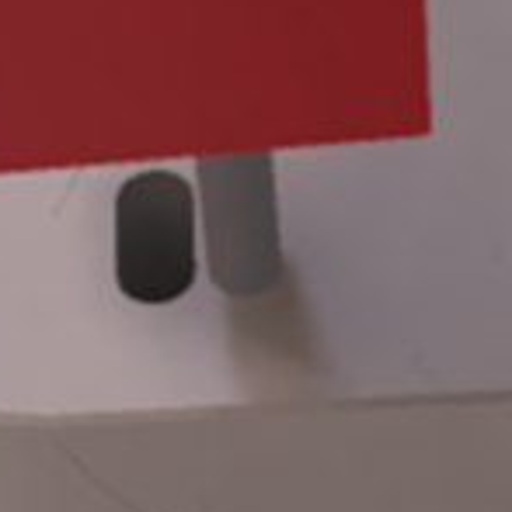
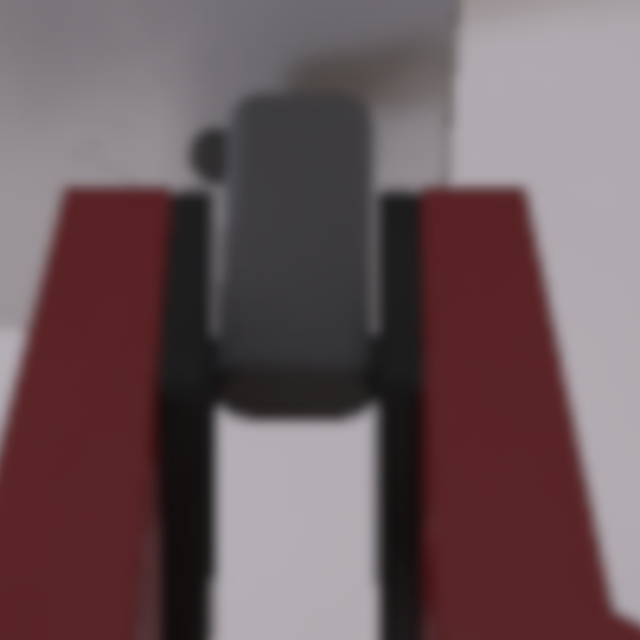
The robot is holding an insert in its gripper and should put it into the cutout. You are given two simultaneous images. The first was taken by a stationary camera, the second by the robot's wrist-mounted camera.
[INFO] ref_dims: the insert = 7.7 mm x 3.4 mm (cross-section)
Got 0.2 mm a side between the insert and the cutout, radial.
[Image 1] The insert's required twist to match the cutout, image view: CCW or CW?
CW
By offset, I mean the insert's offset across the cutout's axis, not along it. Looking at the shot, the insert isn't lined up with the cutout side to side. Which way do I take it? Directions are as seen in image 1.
Left
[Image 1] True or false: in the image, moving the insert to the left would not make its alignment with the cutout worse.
True
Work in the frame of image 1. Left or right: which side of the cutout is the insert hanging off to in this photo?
right
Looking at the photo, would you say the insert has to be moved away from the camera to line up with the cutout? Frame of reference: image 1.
Yes
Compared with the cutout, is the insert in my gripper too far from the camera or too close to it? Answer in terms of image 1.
It's too close to the camera.
